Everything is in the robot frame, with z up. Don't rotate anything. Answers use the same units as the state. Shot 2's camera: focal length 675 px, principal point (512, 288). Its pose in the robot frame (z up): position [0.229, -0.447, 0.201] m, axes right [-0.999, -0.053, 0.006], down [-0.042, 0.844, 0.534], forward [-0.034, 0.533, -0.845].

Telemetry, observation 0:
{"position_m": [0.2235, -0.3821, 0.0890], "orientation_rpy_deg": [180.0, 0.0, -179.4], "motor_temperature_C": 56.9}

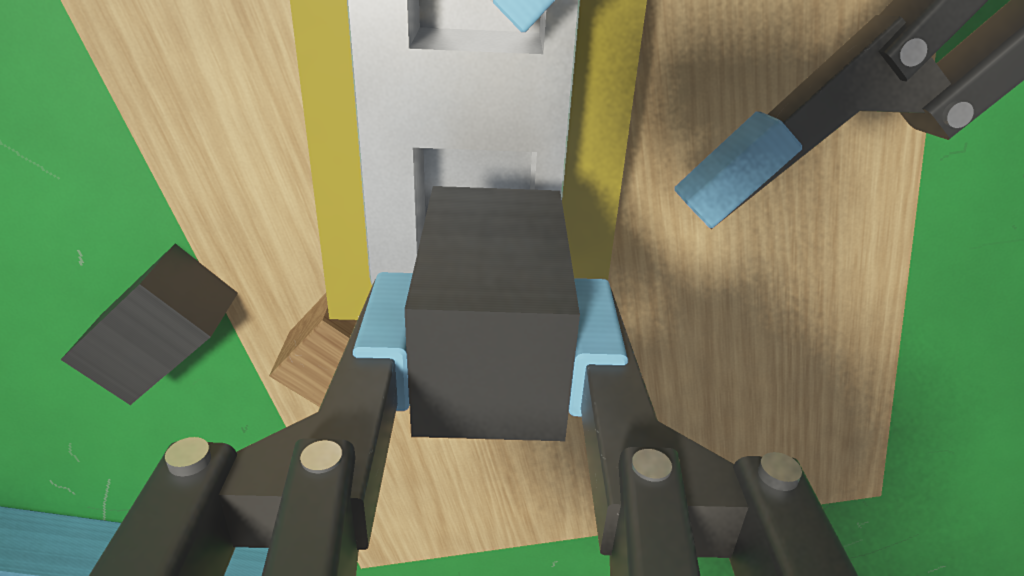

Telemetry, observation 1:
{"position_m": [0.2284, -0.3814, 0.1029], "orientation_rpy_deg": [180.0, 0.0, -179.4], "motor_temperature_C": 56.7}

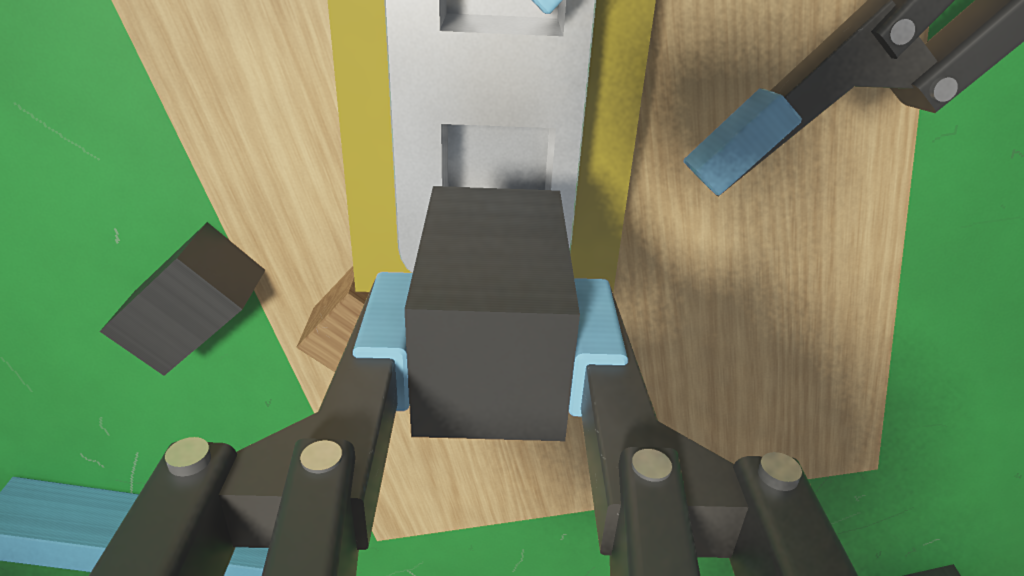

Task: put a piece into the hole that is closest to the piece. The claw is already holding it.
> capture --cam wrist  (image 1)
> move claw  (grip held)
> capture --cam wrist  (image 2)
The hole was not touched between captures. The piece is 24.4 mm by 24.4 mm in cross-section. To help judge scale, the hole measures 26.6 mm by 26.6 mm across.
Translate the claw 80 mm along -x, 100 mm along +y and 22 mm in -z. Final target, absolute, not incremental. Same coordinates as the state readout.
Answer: [0.1484, -0.2814, 0.0809]

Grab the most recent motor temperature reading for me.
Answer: 56.7 C
